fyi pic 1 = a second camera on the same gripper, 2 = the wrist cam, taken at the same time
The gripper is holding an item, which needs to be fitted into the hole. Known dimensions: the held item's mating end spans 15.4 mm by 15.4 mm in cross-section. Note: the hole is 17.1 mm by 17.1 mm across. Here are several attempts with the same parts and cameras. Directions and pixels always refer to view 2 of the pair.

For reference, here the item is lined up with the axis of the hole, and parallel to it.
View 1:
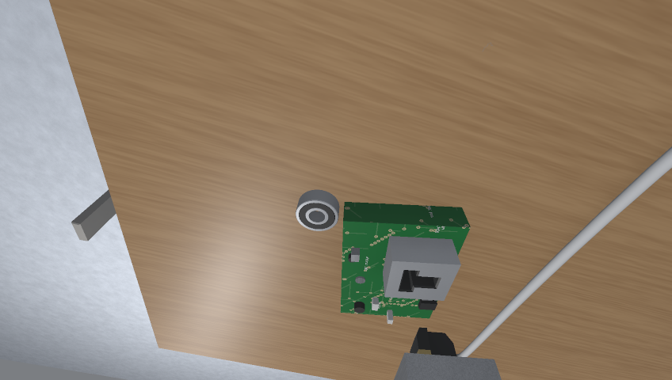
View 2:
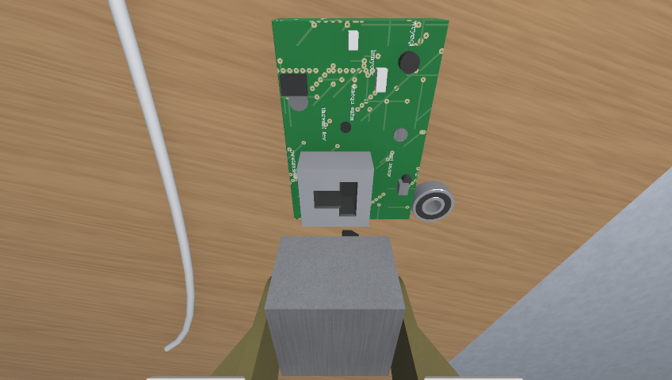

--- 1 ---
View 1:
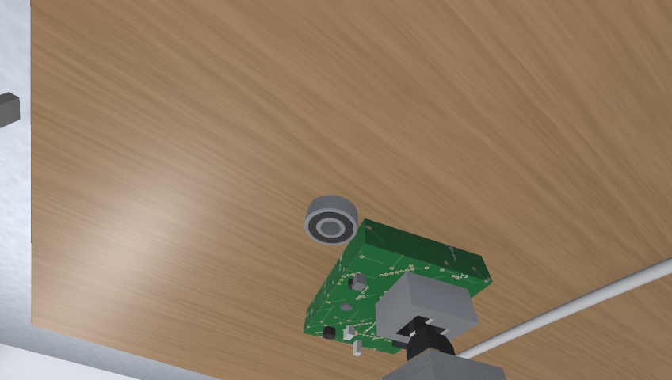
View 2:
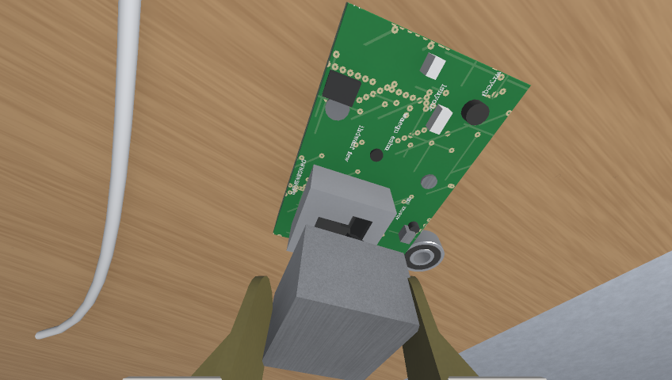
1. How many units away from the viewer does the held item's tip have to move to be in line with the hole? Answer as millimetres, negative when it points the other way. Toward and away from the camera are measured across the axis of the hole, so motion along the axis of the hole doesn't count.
-1.6

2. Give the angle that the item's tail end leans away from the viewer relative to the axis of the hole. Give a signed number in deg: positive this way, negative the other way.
0

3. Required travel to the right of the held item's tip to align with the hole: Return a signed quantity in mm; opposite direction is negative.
1.3
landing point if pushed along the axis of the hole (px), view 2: [335, 236]
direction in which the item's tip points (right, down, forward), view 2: [0.00, -0.57, 0.82]

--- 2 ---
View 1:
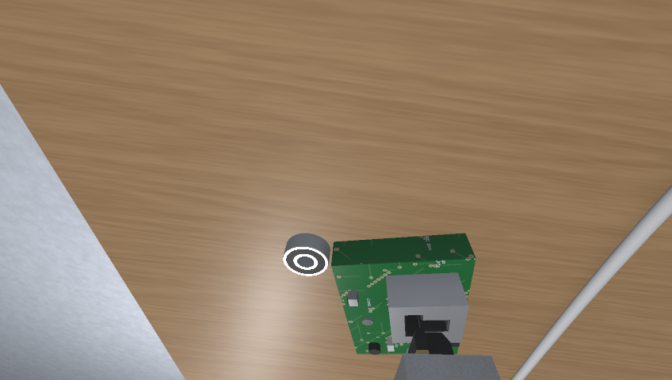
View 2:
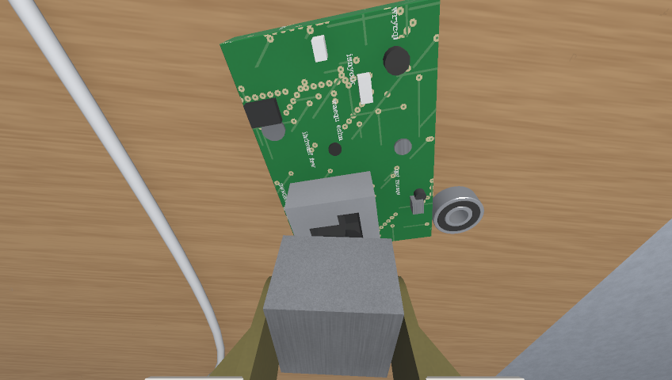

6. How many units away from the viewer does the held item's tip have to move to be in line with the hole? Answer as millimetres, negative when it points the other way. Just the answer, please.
0.5

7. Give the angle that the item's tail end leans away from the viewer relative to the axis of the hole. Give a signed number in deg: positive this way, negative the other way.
0

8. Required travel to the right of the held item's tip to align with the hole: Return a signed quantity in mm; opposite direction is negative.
-0.5
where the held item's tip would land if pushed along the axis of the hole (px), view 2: [338, 233]
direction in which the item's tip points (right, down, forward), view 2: [0.04, -0.59, 0.81]
